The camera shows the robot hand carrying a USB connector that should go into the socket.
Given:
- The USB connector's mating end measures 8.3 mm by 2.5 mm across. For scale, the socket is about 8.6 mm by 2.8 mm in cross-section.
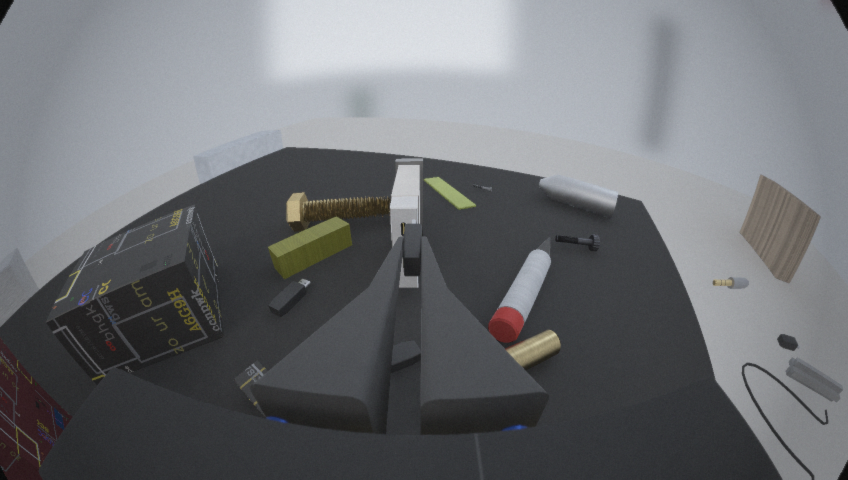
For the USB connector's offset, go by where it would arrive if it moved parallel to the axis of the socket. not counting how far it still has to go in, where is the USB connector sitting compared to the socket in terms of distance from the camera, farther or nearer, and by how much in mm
nearer, 7 mm
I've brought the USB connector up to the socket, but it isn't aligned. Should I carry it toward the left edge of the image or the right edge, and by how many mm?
The left edge, 5 mm
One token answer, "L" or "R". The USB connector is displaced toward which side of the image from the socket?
R
